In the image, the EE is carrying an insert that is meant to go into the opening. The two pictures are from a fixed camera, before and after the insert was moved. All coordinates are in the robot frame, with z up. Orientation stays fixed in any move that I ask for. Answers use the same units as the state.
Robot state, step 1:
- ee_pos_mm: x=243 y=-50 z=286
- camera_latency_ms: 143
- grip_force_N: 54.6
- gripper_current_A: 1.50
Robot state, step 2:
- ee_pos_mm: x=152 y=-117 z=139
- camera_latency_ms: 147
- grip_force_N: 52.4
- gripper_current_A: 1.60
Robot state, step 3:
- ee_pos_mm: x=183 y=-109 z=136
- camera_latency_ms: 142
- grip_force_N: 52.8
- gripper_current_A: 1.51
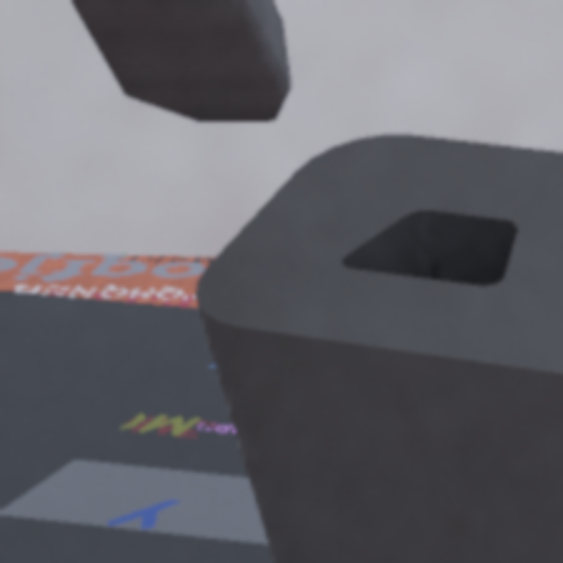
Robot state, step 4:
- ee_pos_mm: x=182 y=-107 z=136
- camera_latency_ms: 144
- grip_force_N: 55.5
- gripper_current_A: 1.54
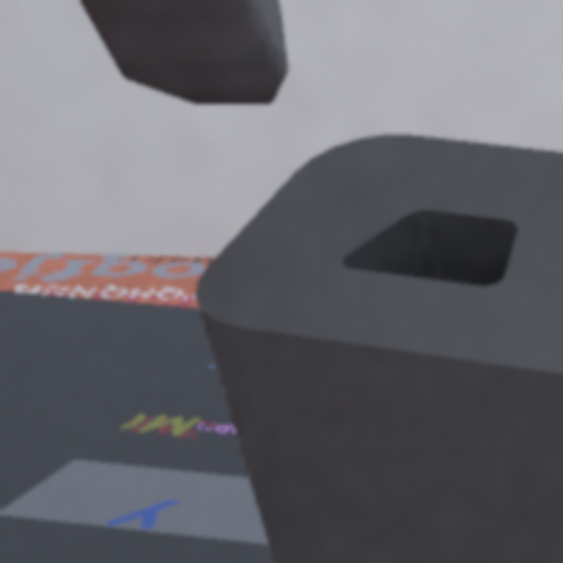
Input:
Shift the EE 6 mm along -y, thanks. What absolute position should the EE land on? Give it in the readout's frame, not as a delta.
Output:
x=182 y=-113 z=136

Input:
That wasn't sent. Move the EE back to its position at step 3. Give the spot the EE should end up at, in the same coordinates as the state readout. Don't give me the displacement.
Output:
x=183 y=-109 z=136
